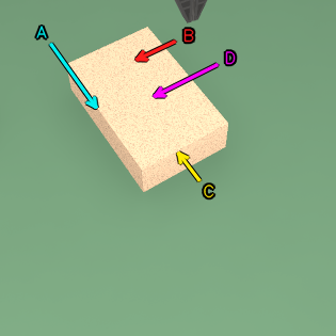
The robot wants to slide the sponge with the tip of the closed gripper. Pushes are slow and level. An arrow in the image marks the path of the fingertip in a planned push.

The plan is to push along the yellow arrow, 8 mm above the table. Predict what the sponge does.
It slides along with almost no turn.
